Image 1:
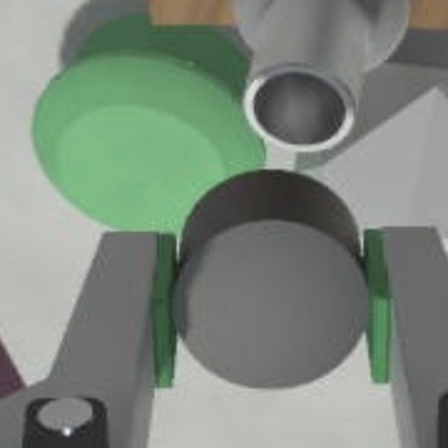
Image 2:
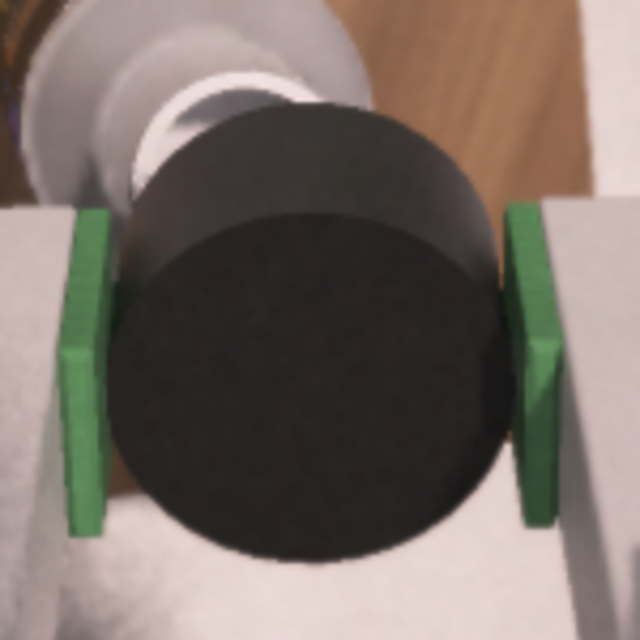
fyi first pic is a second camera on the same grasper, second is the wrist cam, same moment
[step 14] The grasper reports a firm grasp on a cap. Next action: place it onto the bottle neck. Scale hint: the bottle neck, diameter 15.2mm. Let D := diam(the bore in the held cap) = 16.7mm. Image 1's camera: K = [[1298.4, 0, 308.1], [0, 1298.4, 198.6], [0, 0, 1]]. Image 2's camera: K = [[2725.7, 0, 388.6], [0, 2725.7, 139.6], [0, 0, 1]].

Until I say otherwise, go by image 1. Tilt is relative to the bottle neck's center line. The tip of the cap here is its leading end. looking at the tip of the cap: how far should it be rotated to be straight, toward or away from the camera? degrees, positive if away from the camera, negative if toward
-18°

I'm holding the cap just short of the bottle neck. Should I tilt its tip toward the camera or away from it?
Toward the camera.

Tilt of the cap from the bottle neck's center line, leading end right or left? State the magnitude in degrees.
6 degrees left

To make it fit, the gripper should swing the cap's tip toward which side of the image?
Right

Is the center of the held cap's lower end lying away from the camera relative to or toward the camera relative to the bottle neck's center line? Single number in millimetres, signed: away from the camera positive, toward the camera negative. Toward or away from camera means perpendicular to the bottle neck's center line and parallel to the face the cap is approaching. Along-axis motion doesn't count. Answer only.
-1
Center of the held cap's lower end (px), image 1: (270, 250)
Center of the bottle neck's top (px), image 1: (299, 110)
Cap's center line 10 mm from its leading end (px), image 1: (271, 293)
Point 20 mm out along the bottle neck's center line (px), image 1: (278, 213)
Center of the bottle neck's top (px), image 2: (244, 181)
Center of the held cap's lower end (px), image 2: (309, 270)
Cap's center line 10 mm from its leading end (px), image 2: (310, 362)
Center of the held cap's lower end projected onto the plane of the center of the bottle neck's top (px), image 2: (244, 190)
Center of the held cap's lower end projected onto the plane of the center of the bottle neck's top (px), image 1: (299, 106)
